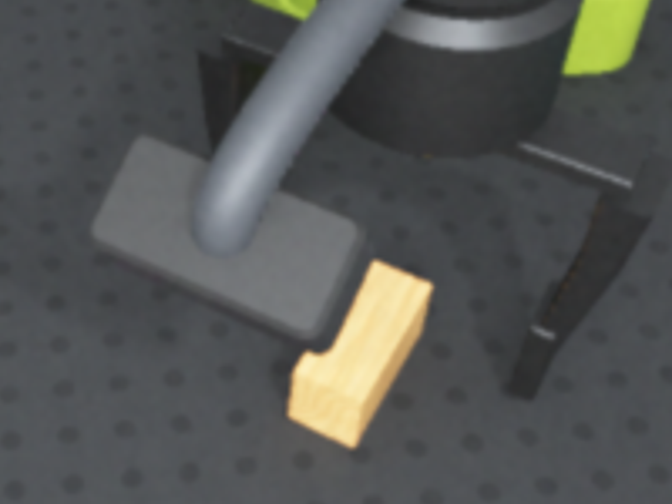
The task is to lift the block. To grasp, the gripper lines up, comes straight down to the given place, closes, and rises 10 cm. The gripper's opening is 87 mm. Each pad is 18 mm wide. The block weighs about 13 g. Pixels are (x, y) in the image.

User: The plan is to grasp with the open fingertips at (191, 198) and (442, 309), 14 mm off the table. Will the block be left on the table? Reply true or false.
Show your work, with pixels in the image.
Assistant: Way in: clear.
The fingers overlap it by 8 mm from their tips.
They meet a corner or a slope.
That's too steep for friction to hold.
Answer: true
